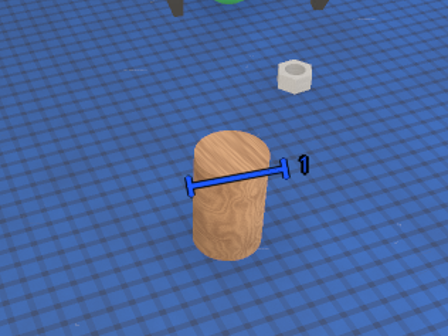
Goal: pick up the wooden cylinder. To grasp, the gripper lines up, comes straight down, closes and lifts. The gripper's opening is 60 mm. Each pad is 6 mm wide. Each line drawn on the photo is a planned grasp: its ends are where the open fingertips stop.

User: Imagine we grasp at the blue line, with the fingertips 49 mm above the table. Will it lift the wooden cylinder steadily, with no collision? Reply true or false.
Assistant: true
